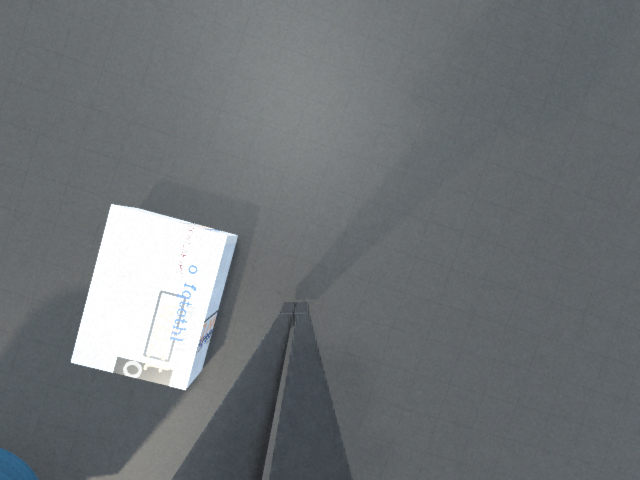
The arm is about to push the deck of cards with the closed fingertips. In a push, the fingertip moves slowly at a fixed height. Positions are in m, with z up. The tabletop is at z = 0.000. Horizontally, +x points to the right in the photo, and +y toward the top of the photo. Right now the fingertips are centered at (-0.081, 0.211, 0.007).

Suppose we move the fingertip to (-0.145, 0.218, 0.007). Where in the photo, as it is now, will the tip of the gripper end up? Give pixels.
(181, 297)

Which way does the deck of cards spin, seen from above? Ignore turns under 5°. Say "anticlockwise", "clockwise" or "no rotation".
no rotation
